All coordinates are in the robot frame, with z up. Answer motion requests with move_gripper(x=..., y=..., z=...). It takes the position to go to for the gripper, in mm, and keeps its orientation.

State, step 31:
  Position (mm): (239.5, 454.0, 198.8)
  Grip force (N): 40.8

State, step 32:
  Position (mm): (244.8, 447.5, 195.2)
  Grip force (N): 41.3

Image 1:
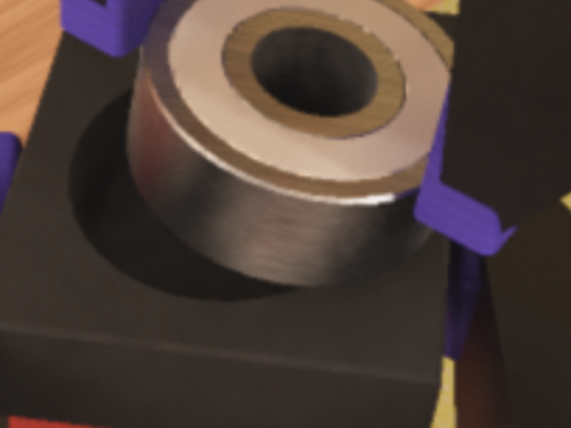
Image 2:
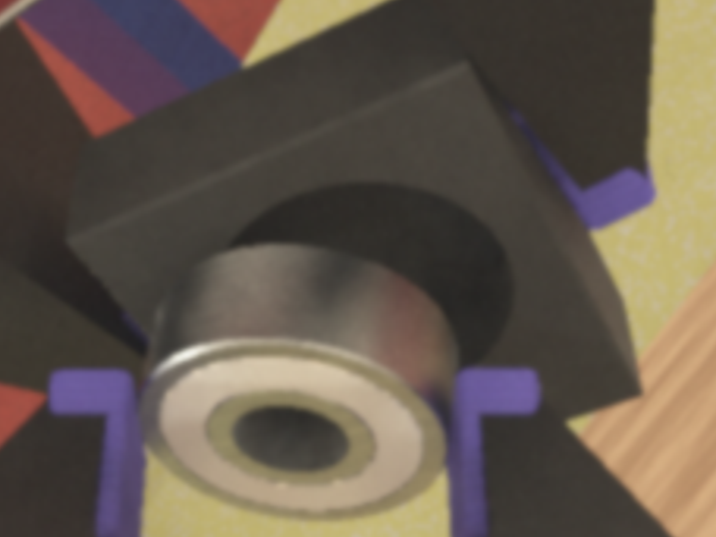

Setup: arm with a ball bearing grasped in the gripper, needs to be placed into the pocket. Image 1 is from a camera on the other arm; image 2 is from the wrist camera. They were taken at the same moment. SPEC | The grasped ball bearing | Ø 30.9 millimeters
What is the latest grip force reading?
41.3 N

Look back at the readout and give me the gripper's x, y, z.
(244.8, 447.5, 195.2)

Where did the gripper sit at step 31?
(239.5, 454.0, 198.8)

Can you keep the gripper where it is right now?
move_gripper(x=244.8, y=447.5, z=195.2)
